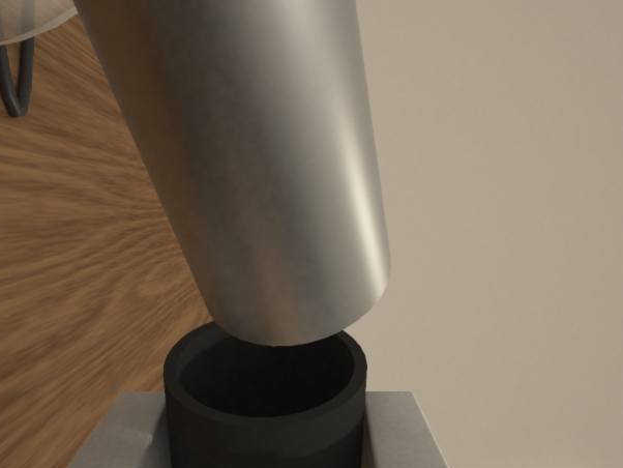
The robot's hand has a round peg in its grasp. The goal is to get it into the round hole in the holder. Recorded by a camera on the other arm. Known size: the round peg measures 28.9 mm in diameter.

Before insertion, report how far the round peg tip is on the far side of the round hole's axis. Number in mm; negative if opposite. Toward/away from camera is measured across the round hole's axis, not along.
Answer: -3

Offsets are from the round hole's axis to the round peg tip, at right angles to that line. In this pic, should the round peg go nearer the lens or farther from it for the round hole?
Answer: Farther

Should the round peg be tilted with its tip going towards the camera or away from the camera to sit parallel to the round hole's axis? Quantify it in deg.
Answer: 18 degrees towards

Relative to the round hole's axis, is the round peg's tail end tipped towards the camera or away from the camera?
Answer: Towards

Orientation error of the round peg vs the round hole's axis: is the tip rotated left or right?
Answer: Right

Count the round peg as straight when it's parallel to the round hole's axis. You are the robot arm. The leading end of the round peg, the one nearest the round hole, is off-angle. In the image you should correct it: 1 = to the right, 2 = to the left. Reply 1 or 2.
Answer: 2
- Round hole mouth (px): x=266, y=360
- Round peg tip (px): x=295, y=270
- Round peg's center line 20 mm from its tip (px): x=265, y=162
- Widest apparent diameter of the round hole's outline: 179 px
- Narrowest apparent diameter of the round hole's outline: 100 px
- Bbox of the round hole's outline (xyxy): [176, 316, 354, 417]
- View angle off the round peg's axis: 47 degrees
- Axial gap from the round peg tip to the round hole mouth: 18 mm
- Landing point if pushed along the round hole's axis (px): x=295, y=369
